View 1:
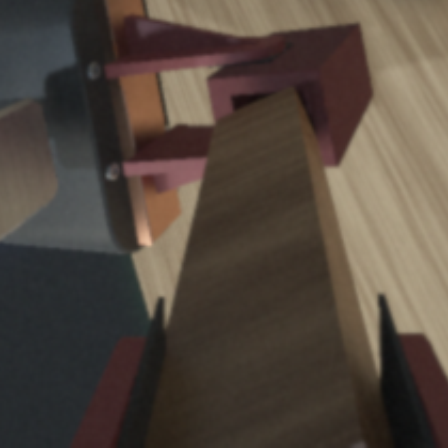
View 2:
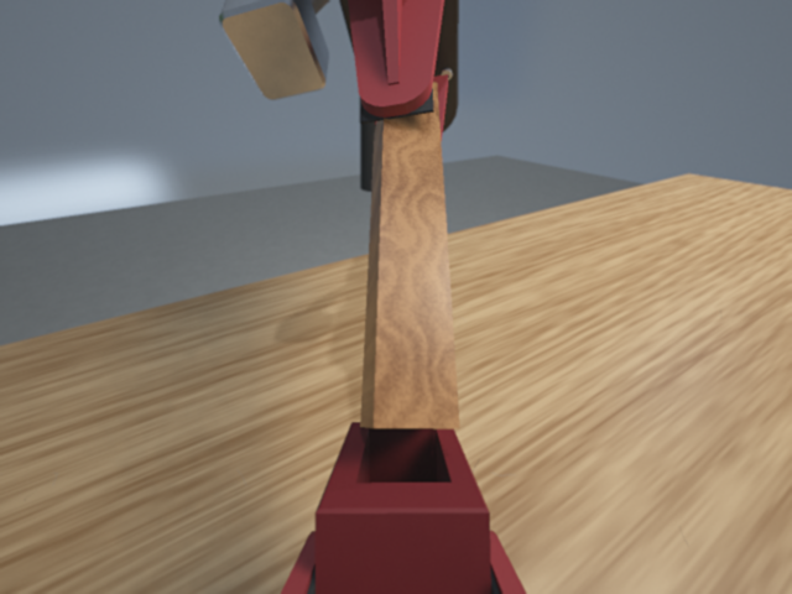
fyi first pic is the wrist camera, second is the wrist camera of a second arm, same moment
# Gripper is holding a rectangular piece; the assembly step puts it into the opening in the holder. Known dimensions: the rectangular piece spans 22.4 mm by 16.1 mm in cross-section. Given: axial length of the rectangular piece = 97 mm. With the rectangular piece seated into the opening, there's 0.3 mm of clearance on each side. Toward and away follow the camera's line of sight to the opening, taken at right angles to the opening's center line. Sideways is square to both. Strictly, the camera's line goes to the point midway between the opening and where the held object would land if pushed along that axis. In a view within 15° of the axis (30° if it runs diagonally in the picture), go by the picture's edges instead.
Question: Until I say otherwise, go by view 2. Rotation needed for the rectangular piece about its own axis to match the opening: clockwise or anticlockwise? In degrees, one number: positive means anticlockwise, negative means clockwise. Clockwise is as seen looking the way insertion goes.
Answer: -13
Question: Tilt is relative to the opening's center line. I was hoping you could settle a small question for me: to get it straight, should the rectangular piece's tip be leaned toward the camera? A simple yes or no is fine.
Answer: No
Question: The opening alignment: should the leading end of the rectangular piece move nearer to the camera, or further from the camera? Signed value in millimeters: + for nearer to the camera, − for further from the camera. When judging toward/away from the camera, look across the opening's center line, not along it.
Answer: 0
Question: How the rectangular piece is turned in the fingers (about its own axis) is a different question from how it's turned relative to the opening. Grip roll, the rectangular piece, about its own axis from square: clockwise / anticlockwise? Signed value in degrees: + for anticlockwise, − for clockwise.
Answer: 22
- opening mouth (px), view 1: [273, 122]
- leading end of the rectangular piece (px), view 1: [266, 130]
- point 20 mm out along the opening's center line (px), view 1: [244, 155]
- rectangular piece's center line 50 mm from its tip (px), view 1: [269, 241]
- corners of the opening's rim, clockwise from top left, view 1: [229, 94], [307, 89], [318, 151], [241, 153]
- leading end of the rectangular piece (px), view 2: [403, 427]
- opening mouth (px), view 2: [403, 450]
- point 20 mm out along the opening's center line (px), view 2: [401, 356]
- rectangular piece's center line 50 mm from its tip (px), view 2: [403, 230]
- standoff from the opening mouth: 5 mm
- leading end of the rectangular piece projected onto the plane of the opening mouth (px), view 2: [403, 450]
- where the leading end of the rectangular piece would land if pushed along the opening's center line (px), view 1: [273, 123]
